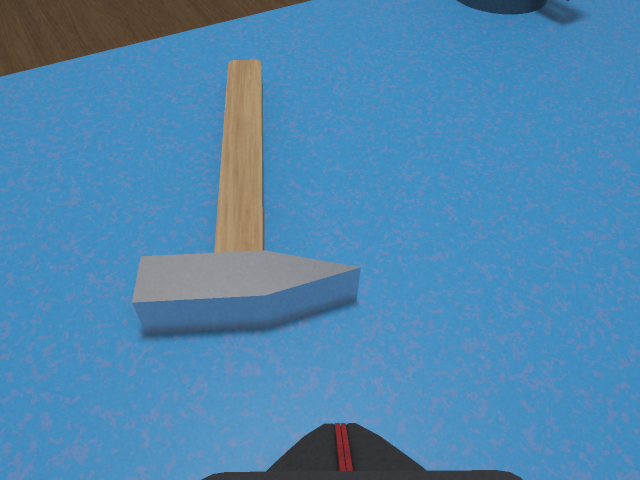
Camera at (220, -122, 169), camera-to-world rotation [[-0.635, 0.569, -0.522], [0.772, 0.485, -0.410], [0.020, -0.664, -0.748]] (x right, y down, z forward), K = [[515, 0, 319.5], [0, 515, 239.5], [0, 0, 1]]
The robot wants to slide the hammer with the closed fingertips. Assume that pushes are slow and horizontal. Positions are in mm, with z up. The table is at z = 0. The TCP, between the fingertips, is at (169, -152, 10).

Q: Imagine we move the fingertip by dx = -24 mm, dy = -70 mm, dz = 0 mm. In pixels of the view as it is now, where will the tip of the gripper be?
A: (234, 278)

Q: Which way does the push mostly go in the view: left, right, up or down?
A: up

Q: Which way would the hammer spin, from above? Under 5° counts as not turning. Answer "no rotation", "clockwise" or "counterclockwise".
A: no rotation
